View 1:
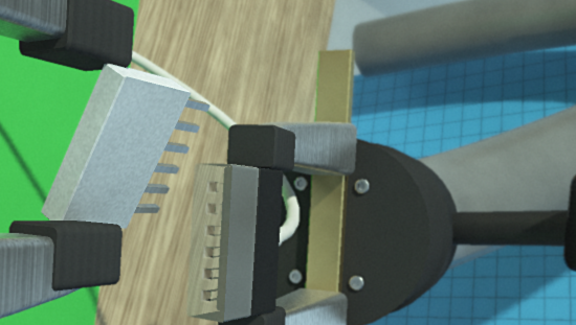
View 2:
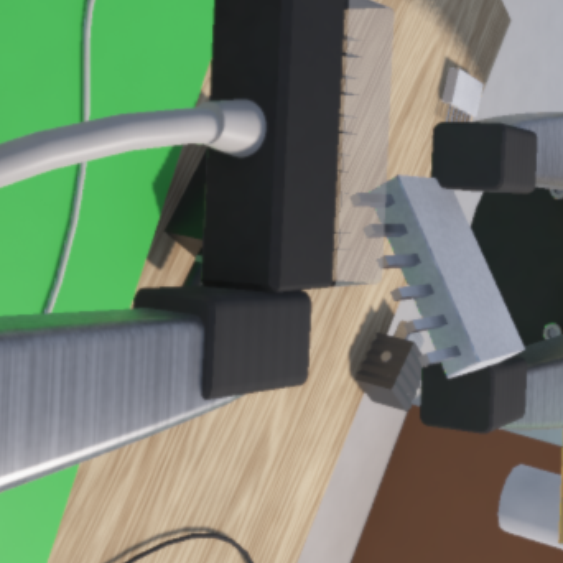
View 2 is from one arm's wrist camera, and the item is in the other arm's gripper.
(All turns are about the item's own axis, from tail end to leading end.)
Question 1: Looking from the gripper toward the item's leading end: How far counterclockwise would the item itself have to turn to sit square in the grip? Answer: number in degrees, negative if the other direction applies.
29
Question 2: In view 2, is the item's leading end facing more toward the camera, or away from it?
toward
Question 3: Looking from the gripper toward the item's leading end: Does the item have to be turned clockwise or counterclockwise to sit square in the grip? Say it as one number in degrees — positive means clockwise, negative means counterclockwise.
-29
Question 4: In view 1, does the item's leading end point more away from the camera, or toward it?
away
